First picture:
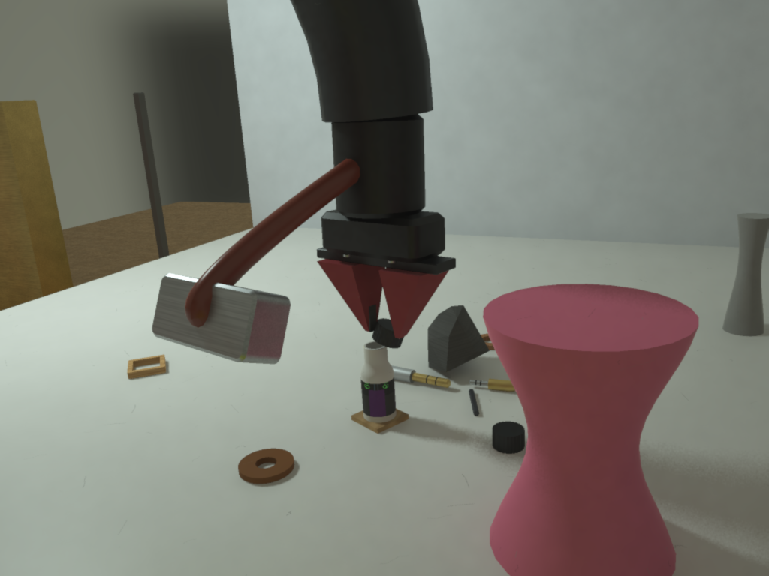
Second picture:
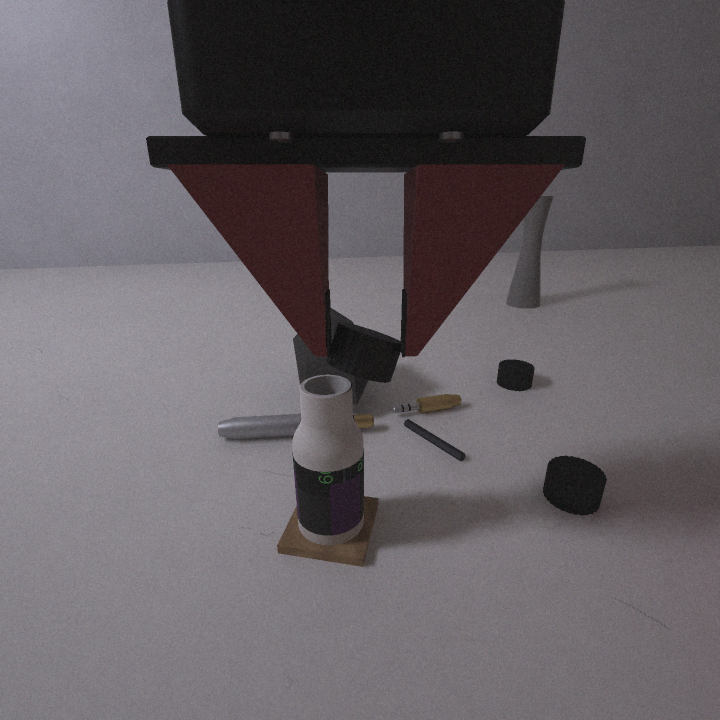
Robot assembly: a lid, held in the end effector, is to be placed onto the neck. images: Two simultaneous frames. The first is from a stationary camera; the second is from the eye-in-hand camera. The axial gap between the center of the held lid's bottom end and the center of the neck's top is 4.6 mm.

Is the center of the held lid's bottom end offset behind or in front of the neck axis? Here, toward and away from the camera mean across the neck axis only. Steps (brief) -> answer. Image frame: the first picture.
The first picture: lower end at (386, 340), neck at (375, 345)
The second picture: lower end at (358, 370), neck at (325, 385)
Let g be the gap along the axis, d the offset away from the first picture's camera, and s the offset to the right in the first picture
s ≈ 7.2 mm
In the first picture it looks 2.1 mm out along the axis: 0.93 g + 0.36 d = 2.1
In the second picture it looks 9.3 mm across the axis (right is positive): -0.56 d + 0.83 s = 9.3
Solving: g = 4.6 mm, d = -5.9 mm
So: in front

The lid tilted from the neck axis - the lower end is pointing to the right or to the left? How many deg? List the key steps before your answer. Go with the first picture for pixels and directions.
Lower end at (386, 340)
10 mm back along its center line: (391, 326)
If it were straight, that would be at (385, 326)
The difference has a component of 6.0 px to the right
At about 1.6 px/mm, that's 6.0 / 1.6 = 3.8 mm
Its top leans asin(3.8 / 10) = 22° that way, so its lower end points to the left
So: left, 22°
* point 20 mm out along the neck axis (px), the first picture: (373, 315)
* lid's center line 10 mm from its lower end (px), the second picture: (369, 336)
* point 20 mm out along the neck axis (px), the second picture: (323, 317)
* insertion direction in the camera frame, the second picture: [0.00, 0.92, 0.39]
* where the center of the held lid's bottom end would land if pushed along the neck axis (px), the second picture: (358, 385)
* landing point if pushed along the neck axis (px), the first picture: (386, 347)
